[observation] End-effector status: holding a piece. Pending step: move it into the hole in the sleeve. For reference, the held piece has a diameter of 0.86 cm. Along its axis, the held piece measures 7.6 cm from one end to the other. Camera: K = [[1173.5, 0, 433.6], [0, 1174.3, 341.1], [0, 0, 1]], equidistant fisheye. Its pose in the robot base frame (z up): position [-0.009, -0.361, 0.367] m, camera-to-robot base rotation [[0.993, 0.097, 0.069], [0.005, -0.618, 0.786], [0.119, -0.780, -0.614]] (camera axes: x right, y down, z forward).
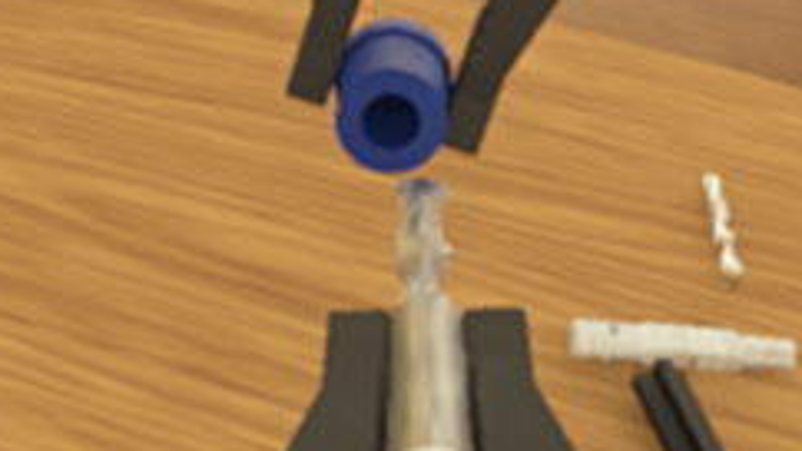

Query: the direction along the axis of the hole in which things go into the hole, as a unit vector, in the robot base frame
[0.00, 0.99, -0.15]

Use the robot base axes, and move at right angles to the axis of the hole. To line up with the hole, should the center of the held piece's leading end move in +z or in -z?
+z

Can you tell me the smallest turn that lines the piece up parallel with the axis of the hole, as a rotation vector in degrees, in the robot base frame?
[0, 0, 0]

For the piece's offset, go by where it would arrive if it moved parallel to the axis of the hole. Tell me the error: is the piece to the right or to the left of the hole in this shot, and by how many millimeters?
To the right, 6 millimeters

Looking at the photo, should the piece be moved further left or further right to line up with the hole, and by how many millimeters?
Further left, 6 mm

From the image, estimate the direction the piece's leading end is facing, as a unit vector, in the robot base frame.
[0.00, 0.99, -0.15]

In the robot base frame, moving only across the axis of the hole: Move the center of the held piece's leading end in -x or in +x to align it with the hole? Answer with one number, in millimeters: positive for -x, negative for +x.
6

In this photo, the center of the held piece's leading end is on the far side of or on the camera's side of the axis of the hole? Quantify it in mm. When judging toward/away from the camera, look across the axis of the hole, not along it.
7 mm to the far side

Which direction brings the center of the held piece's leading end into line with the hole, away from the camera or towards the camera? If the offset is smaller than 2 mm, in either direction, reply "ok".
Towards

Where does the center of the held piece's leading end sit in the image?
(425, 189)

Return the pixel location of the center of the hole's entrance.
(390, 122)

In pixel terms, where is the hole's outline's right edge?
(421, 122)

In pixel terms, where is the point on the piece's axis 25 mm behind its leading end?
(426, 260)

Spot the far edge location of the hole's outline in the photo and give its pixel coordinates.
(390, 150)

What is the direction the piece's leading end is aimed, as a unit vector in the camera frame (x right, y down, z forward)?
[-0.01, -0.49, 0.87]

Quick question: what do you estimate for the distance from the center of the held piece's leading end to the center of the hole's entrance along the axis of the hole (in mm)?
10

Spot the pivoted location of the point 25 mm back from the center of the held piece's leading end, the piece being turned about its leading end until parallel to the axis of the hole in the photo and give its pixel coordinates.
(426, 260)

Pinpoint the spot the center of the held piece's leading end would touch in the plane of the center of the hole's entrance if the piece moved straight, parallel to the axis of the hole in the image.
(424, 166)

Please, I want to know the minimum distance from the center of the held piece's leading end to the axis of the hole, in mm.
9
